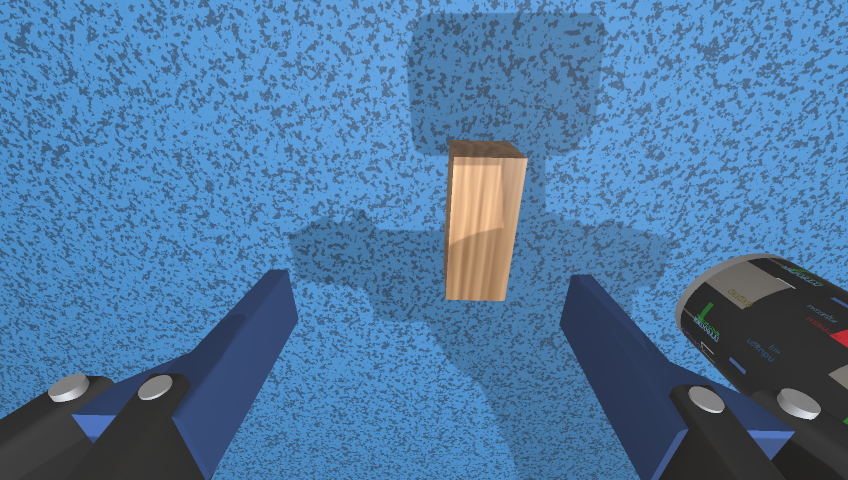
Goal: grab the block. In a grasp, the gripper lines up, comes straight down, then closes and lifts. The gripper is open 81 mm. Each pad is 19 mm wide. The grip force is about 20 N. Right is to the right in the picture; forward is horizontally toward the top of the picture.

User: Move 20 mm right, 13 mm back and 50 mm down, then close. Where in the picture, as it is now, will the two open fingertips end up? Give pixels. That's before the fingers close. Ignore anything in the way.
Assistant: (384, 253) and (563, 255)

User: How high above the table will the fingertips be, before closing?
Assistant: 29 mm

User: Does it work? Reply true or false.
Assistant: true

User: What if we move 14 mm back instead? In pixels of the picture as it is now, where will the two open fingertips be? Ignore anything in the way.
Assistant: (301, 331) and (556, 335)

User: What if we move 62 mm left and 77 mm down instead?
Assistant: (231, 203) and (388, 205)

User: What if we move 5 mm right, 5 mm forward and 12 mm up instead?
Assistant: (291, 309) and (605, 314)

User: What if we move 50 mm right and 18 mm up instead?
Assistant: (466, 343) and (800, 350)

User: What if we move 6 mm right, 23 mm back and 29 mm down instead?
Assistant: (345, 297) and (542, 301)

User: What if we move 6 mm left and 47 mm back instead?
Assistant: (299, 400) and (521, 405)

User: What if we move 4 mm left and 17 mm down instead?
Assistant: (300, 265) and (534, 269)

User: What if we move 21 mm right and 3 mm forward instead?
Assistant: (361, 289) and (638, 294)
